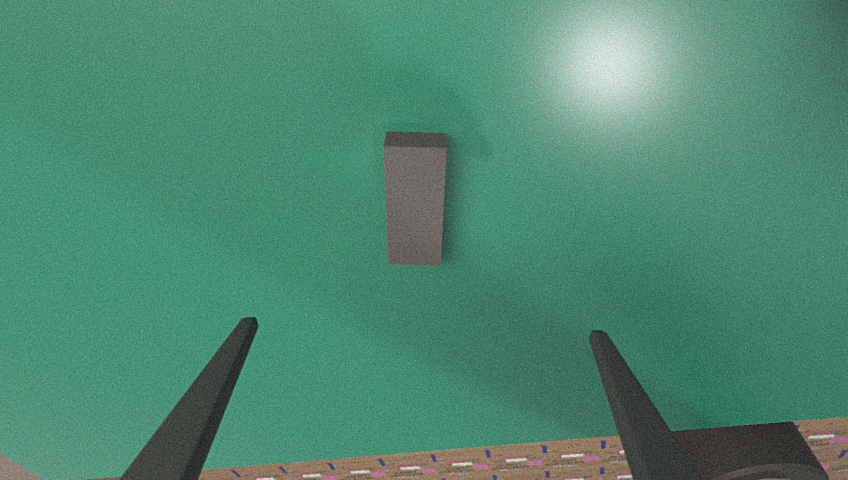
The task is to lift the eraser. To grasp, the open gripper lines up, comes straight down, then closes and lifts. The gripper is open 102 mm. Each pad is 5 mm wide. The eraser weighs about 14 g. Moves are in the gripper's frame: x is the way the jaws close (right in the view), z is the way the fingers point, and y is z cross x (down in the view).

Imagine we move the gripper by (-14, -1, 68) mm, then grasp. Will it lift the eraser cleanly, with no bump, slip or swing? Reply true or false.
true

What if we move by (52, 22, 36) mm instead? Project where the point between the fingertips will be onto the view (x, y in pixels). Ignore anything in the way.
(553, 298)

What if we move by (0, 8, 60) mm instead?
(426, 231)

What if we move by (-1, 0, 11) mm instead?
(422, 301)

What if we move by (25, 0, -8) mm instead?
(509, 353)

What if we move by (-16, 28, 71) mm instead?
(391, 247)

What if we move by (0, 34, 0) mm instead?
(421, 390)

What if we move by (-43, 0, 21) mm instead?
(301, 275)
